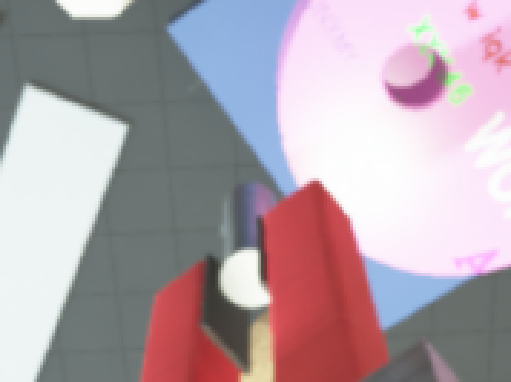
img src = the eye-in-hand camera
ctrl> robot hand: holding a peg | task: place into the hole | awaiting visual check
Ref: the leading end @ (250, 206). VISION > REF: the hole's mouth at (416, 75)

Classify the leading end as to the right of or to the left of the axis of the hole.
left
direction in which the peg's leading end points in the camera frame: [-0.06, -0.45, 0.89]
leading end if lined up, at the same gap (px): (418, 79)
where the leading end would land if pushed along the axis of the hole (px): (250, 202)
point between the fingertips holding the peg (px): (252, 257)
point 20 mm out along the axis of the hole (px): (432, 101)
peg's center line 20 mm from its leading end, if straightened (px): (250, 242)
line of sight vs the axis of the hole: 16 degrees
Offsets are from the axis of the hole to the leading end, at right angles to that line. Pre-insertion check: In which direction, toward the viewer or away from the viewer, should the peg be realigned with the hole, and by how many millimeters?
Toward the viewer, 16.8 mm
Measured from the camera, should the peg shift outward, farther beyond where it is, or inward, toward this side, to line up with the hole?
Inward
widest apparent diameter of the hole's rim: 66 px
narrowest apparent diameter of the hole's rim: 62 px
